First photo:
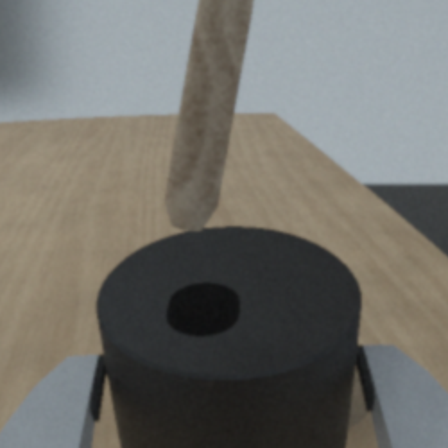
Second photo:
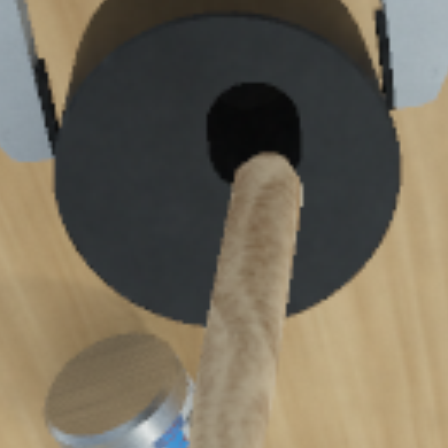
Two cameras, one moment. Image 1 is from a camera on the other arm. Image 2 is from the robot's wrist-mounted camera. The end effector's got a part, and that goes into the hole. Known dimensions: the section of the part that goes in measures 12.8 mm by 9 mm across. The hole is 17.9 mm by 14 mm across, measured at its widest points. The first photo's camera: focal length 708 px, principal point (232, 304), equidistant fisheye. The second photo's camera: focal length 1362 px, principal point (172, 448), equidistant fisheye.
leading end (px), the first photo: (187, 226)
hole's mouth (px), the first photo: (203, 308)
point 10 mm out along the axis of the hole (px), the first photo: (200, 264)
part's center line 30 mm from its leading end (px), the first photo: (216, 55)
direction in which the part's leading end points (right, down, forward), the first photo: [-0.17, 0.94, 0.28]
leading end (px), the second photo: (270, 173)
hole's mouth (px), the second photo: (254, 137)
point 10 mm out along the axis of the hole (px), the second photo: (257, 164)
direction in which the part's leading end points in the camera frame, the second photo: [0.16, -0.81, 0.56]
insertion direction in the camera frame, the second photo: [0.01, -0.58, 0.81]
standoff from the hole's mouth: 19.4 mm
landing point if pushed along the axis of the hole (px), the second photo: (264, 120)
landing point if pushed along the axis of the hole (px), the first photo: (193, 316)
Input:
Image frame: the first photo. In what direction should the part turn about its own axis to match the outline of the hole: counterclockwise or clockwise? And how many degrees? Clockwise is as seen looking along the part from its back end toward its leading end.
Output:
counterclockwise, 4°
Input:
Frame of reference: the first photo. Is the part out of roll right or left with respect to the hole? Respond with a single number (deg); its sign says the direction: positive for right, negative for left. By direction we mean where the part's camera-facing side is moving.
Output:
-4
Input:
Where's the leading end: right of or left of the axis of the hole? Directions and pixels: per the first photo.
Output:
left
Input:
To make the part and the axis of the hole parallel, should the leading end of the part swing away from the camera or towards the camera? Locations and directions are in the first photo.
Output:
away
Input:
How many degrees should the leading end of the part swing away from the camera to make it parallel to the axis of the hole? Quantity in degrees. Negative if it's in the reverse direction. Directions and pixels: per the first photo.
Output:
18
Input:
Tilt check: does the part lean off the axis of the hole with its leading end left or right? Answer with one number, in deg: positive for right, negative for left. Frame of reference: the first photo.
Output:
-13
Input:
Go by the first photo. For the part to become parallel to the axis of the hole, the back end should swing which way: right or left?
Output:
left
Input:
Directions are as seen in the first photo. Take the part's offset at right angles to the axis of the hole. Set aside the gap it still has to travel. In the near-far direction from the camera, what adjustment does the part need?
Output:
Move it farther from the camera.
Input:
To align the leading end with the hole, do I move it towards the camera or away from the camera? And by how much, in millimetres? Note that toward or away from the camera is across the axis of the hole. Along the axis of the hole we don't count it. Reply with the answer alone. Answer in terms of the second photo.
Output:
away, 2.6 mm
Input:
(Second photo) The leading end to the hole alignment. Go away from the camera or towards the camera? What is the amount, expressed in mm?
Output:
away, 2.6 mm
